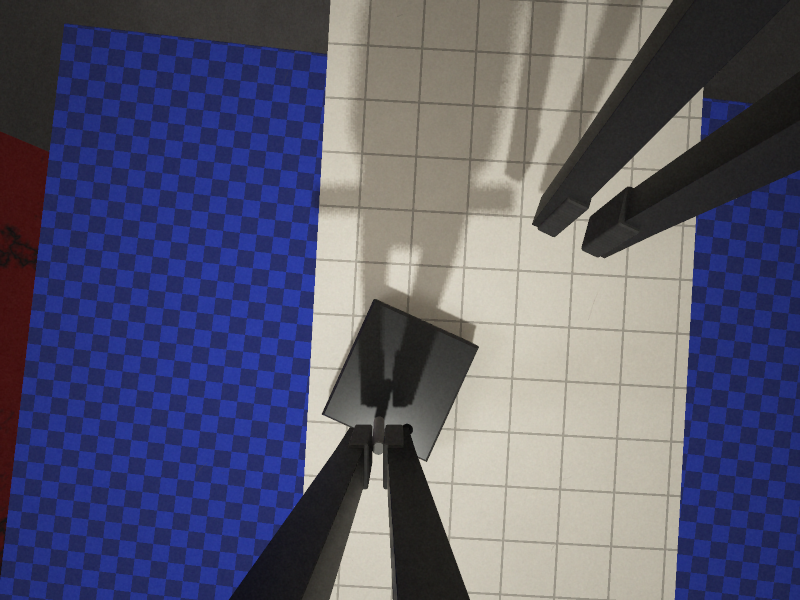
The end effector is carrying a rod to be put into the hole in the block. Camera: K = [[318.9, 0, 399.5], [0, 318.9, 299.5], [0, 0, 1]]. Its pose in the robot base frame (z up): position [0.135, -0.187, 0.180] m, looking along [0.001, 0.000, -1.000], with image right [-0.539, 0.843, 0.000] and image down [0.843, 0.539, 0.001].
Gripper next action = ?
Tilt the rod's tail end 3° to the left, pivoting on its tip. Shift the rod 14 mm to the right and 4 mm further from the camera. Then push it straight in.

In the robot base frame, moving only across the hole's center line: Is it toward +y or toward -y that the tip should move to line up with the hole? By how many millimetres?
+y, 15 mm

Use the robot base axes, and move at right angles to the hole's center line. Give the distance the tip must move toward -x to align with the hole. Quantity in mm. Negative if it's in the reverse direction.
4

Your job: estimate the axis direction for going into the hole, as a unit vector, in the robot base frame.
[0.00, 0.00, -1.00]

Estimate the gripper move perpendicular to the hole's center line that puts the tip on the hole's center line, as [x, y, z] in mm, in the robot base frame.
[-3.6, 14.6, 0.0]
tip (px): (379, 421)
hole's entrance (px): (407, 429)
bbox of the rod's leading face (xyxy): [373, 416, 384, 427]
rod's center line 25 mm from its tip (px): (378, 444)
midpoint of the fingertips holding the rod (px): (378, 444)
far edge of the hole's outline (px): (406, 435)
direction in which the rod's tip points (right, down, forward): [-0.06, -0.01, 1.00]
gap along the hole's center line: 2 mm
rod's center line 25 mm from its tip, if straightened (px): (375, 443)
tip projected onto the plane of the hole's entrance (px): (379, 420)
